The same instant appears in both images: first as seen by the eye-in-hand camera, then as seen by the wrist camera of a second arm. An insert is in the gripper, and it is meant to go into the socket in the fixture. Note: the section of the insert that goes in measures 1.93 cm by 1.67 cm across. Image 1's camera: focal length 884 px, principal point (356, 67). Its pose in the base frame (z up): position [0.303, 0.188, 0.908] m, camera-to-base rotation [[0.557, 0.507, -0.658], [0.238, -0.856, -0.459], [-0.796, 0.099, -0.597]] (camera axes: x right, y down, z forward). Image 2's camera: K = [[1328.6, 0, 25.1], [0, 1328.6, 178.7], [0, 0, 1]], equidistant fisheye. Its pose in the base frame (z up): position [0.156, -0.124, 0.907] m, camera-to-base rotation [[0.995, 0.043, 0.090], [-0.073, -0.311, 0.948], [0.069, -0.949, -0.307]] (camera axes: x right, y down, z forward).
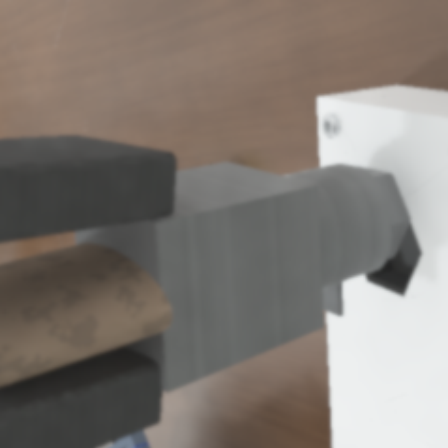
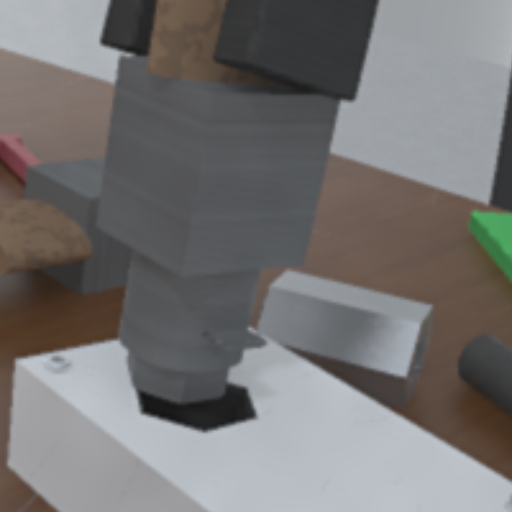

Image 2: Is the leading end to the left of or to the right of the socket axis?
left
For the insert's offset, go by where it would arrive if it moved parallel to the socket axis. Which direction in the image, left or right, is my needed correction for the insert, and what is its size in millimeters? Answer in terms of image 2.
Right, 4 mm
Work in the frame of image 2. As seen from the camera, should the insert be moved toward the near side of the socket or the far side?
near
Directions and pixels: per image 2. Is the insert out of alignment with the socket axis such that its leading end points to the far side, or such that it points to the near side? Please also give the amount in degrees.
3 degrees to the near side
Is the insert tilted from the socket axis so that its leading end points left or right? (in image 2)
left
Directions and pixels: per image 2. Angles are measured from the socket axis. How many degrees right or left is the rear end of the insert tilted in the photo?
3° right.
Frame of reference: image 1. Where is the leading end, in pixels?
(378, 209)
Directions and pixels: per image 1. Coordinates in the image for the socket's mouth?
(383, 239)
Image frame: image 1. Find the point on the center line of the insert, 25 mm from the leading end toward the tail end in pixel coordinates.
(276, 239)
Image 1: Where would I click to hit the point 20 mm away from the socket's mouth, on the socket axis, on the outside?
(299, 262)
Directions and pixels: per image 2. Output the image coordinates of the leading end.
(173, 381)
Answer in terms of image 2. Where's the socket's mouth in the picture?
(195, 400)
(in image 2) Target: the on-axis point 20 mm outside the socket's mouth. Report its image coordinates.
(209, 295)
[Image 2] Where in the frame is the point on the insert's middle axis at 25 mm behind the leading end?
(198, 250)
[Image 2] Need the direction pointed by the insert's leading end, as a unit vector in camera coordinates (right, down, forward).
[-0.14, 0.95, 0.27]
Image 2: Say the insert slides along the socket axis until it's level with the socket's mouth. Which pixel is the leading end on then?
(173, 385)
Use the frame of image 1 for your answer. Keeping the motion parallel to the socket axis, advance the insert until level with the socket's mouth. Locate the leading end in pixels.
(381, 208)
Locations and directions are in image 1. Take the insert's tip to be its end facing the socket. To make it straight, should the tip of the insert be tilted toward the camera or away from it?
The tip should be tilted 4° toward the camera.
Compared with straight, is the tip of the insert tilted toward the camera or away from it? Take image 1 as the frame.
The tip is tilted 4° away from the camera.
